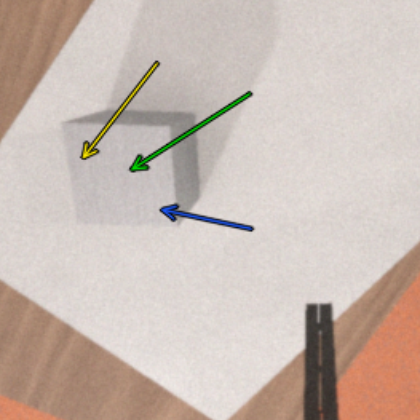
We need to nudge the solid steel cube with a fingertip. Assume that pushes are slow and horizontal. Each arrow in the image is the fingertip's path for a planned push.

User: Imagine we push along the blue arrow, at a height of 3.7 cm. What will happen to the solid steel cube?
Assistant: It slides, and turns clockwise by about 10° (seen from above).
